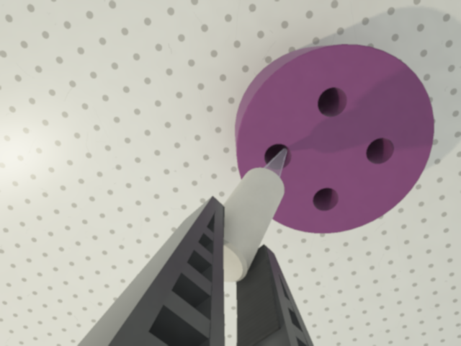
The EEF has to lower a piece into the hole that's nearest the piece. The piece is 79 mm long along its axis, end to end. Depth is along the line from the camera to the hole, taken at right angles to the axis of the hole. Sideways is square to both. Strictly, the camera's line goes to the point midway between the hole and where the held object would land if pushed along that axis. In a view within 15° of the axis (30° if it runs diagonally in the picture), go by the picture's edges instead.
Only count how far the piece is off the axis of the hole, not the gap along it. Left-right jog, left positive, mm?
4.6 mm
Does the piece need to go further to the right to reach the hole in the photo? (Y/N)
N
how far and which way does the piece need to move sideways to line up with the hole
4.6 mm left
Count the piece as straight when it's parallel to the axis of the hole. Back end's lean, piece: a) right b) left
b
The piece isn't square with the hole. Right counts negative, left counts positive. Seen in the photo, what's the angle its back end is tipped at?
24°
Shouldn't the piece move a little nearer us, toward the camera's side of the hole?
No
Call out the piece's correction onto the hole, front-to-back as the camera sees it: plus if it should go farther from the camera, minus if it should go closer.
+1.5 mm
